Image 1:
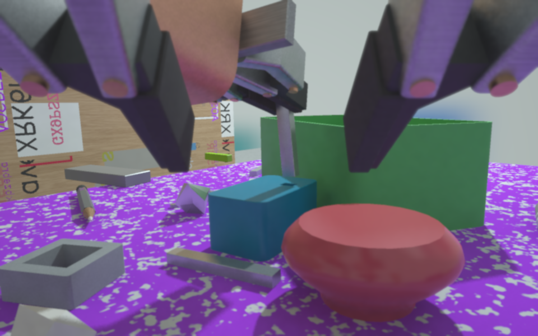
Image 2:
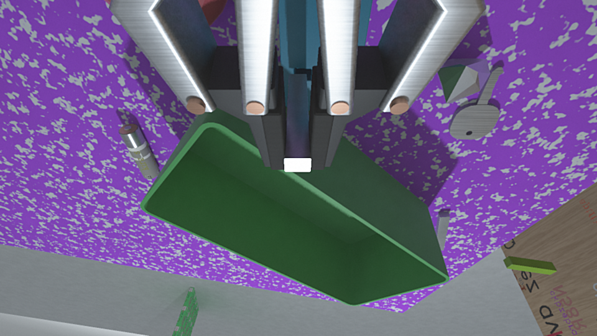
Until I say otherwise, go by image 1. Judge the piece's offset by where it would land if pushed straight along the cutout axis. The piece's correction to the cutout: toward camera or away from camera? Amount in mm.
Away from camera, 1 mm.
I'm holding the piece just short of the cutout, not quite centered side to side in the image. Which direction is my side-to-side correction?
Leftward.
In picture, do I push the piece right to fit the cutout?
No
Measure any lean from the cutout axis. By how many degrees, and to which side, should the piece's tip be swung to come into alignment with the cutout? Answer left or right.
5 degrees, left
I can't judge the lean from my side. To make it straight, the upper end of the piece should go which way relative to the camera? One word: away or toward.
toward
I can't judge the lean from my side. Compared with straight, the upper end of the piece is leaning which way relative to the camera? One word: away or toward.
away
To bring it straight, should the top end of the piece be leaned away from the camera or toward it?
Lean it 2 degrees toward the camera.
